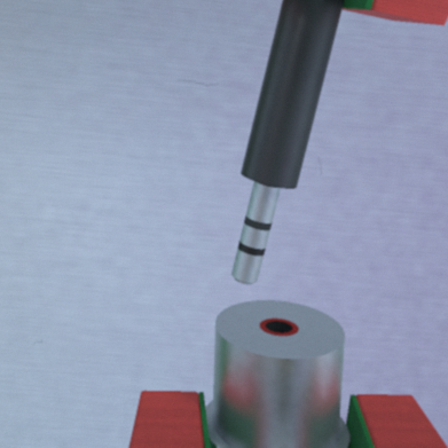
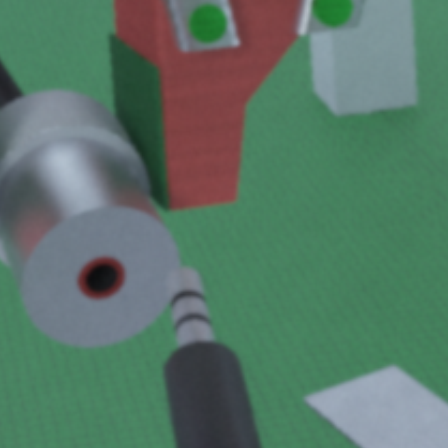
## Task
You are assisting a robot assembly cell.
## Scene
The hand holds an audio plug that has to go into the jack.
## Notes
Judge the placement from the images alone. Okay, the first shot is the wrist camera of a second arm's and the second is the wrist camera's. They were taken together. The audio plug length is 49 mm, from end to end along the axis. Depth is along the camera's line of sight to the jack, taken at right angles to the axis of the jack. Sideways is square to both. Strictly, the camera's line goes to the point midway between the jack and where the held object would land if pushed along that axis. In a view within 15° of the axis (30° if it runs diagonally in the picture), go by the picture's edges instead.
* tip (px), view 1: [243, 280]
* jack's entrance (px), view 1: [278, 327]
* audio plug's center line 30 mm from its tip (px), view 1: [298, 58]
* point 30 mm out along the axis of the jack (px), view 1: [288, 117]
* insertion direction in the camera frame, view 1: [0.00, 0.98, 0.17]
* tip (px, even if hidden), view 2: [182, 278]
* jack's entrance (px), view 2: [101, 278]
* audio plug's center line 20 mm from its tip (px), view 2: [212, 418]
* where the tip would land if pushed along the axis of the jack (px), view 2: [154, 229]
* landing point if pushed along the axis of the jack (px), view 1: [241, 344]

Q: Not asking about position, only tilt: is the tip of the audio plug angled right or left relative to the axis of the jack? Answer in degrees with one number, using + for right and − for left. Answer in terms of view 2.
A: 11

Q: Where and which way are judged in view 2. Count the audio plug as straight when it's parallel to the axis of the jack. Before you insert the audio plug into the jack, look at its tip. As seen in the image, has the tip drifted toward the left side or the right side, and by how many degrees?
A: The right side, 11 degrees

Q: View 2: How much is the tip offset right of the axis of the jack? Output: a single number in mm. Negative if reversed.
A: 7.6

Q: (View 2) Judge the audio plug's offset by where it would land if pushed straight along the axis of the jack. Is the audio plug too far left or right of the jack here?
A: right

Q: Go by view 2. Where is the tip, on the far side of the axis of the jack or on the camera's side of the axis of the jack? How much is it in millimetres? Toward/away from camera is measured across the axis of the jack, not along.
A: camera's side, 2.4 mm

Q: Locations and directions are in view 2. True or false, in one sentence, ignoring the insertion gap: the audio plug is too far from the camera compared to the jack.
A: False, it is not too far from the camera.

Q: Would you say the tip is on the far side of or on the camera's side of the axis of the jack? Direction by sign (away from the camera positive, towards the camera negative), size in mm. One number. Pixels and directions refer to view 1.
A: -6.2

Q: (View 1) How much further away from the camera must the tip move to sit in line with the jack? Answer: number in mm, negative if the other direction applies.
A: 6.2
